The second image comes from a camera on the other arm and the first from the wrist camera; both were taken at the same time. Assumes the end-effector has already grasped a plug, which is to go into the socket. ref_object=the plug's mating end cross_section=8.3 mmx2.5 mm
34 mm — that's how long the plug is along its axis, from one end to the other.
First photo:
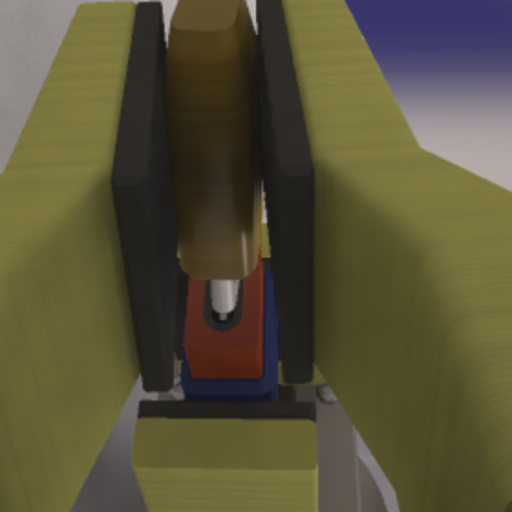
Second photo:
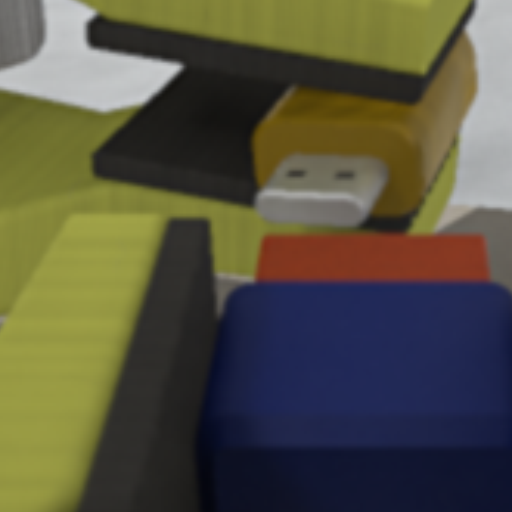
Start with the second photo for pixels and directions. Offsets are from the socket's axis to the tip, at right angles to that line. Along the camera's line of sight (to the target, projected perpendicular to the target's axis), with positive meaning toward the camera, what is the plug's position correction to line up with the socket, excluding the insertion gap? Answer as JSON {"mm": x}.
{"mm": -1.0}

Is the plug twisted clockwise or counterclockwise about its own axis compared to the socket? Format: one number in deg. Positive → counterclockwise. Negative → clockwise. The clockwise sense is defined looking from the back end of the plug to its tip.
-4

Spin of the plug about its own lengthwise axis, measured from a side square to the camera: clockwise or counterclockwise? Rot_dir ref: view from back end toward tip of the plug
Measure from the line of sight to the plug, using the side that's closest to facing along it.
clockwise

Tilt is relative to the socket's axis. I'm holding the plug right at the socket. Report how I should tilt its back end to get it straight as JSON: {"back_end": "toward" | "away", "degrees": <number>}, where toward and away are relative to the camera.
{"back_end": "away", "degrees": 2}

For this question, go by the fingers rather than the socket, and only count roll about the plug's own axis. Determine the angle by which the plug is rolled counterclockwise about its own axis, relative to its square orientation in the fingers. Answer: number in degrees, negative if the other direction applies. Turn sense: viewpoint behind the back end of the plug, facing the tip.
-9
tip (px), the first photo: (227, 285)
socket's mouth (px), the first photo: (223, 291)
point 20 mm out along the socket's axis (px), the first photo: (208, 192)
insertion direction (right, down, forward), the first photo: [0.07, 0.71, 0.70]
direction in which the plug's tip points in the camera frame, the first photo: [0.05, 0.86, 0.51]
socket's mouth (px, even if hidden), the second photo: (374, 293)
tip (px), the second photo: (308, 210)
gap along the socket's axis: 9.6 mm
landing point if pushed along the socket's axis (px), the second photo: (300, 274)
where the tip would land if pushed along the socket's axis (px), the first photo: (233, 327)

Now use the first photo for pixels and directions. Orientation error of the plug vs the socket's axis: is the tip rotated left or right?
left

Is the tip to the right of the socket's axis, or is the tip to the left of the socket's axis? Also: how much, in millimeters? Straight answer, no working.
right, 0.5 mm
